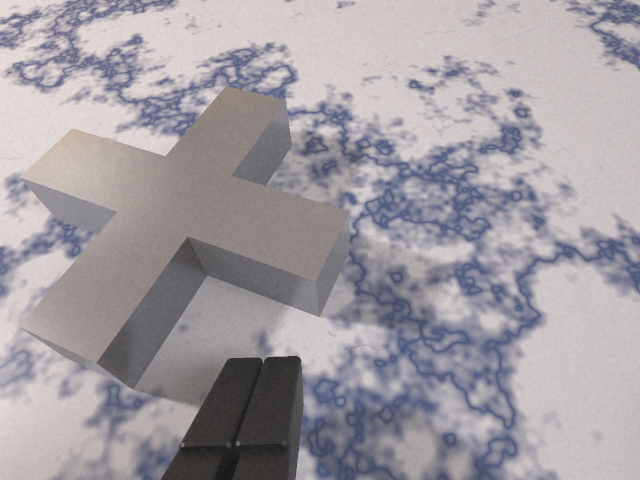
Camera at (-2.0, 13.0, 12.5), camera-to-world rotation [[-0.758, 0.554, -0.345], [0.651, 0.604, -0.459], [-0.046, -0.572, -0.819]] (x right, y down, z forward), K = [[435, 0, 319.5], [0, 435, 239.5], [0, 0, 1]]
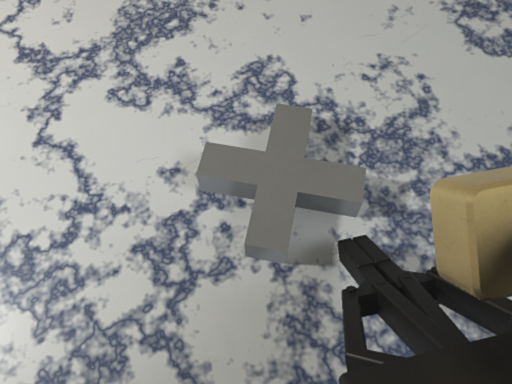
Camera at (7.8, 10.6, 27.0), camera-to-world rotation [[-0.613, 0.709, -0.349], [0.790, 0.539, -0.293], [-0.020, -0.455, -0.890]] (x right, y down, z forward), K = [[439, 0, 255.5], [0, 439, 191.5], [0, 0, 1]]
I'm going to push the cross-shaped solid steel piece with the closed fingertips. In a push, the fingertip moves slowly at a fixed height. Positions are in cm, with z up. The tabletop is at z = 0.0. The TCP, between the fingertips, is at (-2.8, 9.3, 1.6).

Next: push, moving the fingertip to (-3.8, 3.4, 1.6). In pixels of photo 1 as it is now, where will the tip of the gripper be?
(182, 222)

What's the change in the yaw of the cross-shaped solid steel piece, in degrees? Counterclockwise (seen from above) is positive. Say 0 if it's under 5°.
0

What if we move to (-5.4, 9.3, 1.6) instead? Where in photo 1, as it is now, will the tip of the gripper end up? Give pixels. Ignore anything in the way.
(344, 317)

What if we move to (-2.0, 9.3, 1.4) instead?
(241, 406)

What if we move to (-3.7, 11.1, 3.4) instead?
(342, 390)

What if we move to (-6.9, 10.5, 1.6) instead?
(415, 317)

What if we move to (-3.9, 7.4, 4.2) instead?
(239, 257)
